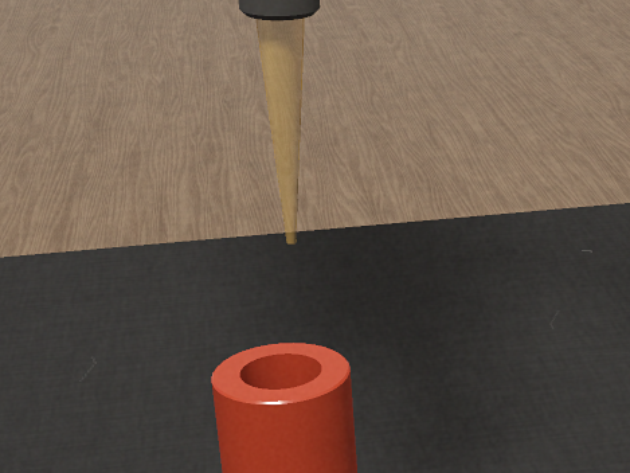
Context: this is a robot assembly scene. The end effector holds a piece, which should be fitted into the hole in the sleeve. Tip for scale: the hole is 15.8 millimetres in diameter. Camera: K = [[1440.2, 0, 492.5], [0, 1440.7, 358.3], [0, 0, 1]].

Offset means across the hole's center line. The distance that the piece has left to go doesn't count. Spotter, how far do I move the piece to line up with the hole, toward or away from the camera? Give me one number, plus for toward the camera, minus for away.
+13.8 mm
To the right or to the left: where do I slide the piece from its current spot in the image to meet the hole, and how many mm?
To the left, 4.2 mm
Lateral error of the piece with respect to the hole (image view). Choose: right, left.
Right
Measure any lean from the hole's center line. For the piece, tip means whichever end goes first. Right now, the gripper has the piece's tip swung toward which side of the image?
Left
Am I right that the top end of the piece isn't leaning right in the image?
No
